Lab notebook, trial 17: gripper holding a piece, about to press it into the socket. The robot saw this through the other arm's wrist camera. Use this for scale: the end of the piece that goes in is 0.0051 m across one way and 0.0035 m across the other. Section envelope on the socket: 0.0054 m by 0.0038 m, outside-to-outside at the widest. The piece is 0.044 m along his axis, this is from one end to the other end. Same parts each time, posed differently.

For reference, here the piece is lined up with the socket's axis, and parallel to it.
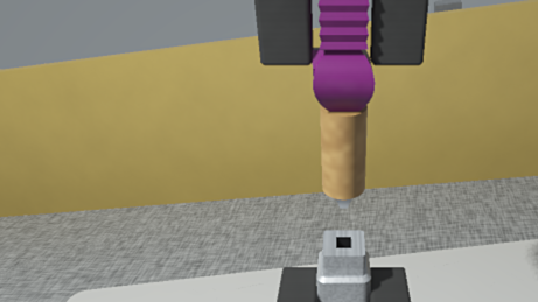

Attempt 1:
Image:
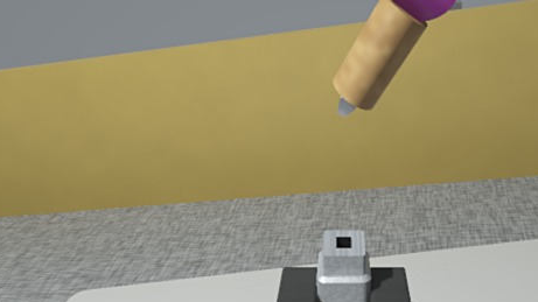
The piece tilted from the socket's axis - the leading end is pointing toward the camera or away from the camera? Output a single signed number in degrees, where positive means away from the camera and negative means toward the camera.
6

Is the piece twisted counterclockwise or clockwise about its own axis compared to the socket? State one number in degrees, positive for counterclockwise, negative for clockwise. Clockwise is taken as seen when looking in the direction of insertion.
-7

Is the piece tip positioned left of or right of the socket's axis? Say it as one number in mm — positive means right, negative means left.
-1
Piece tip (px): (341, 113)
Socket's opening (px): (343, 242)

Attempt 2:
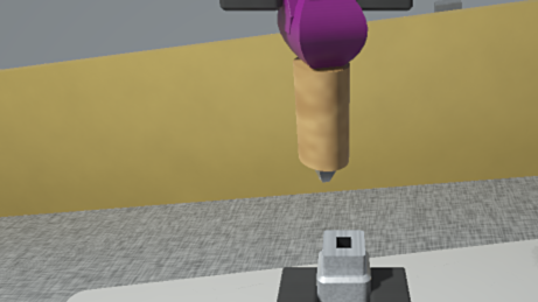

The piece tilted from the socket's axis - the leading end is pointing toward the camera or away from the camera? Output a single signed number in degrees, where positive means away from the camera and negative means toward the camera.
2

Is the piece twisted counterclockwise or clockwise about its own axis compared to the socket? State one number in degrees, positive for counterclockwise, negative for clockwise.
20

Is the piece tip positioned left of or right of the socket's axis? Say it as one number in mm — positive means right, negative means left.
-4
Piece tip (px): (324, 179)
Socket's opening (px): (343, 242)

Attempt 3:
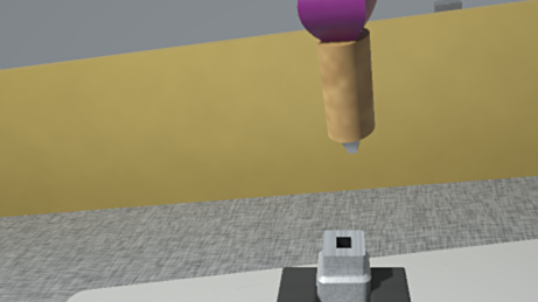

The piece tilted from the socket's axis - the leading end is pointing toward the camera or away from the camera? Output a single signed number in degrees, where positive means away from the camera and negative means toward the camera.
5

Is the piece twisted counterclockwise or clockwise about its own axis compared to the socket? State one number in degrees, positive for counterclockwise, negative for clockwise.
-11

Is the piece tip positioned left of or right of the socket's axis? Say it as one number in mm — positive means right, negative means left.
2
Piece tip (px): (353, 150)
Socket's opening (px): (343, 242)

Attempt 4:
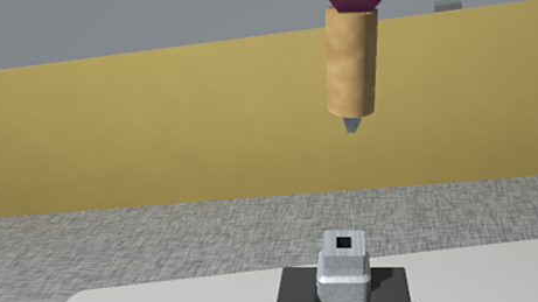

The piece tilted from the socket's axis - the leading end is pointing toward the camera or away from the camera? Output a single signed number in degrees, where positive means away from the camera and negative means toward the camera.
1

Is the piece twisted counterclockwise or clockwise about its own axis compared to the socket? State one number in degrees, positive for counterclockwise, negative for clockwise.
7

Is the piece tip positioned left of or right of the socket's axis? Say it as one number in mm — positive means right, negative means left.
1
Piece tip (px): (350, 130)
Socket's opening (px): (343, 242)

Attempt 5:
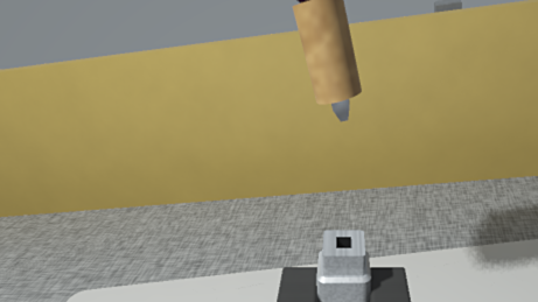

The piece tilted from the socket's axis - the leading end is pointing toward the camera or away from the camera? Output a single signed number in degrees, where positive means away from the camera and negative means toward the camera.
-6

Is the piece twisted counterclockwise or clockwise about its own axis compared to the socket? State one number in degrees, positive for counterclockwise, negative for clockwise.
0

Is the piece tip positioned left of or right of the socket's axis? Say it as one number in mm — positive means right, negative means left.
0
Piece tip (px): (344, 119)
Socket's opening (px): (343, 242)

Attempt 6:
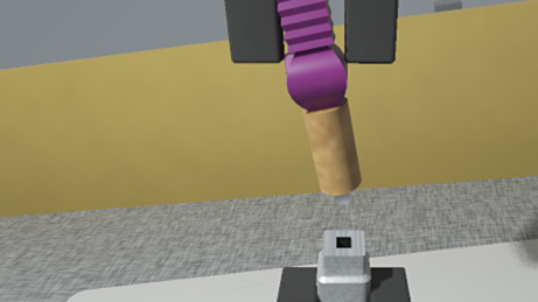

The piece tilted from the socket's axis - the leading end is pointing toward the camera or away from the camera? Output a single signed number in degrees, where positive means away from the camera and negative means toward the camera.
-2

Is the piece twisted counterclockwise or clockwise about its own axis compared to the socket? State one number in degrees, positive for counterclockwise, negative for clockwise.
-1

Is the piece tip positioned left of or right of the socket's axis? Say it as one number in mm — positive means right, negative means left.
0
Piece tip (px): (344, 202)
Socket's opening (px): (343, 242)

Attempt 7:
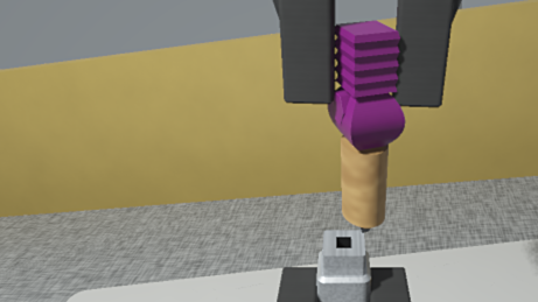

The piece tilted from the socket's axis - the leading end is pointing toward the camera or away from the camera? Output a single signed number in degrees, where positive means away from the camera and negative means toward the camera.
4

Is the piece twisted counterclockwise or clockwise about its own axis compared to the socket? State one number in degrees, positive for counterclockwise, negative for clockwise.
20

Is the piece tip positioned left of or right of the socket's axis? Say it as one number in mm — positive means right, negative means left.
5
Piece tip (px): (363, 230)
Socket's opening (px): (343, 242)
